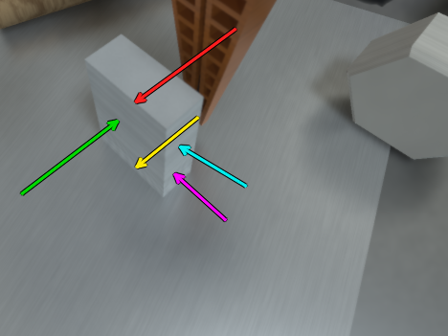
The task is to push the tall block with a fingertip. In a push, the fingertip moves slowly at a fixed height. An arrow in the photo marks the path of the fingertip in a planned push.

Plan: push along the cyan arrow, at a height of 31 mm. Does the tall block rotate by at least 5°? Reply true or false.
false
